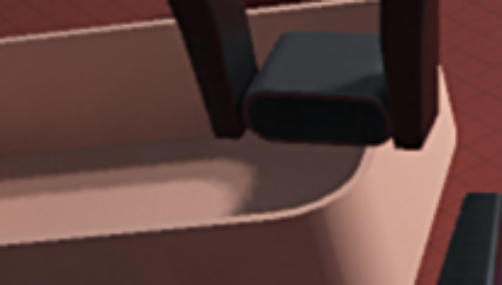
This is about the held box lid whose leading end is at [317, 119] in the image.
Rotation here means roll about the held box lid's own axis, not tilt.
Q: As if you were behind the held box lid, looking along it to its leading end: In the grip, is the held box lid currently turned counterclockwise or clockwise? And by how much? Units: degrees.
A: counterclockwise, 1 deg
